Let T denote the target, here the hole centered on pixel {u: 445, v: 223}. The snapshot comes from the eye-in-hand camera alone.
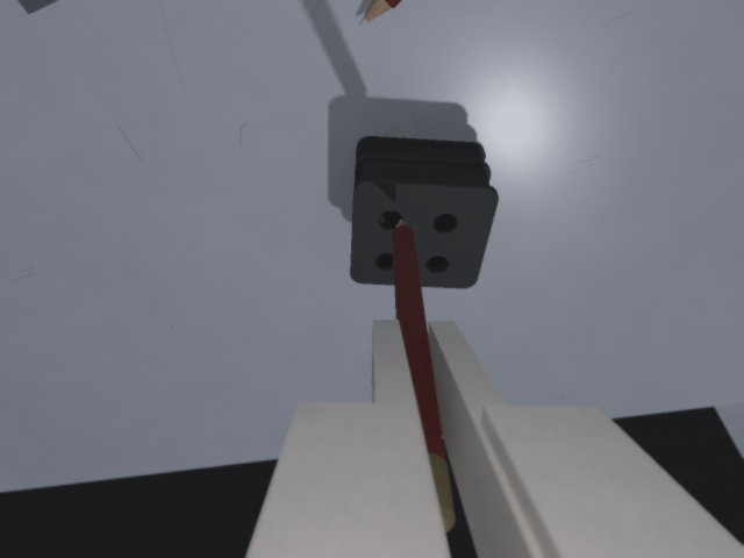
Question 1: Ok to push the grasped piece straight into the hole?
No. Tilt the grasped piece's back end 13 deg farther from the camera, pivoting on its leading end. Move the grasped piece 17.2 mm right and 9.9 mm farther from the camera. Then guide it straight in.
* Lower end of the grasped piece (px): (401, 220)
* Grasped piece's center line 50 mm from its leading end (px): (407, 286)
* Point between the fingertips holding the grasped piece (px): (412, 348)
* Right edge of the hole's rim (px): (456, 222)
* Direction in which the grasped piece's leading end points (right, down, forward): [0.00, -0.48, 0.88]
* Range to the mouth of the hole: 21.6 cm
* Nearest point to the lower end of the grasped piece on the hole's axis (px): (447, 235)
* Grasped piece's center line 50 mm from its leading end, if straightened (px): (406, 314)
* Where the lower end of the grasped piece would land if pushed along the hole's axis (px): (400, 209)
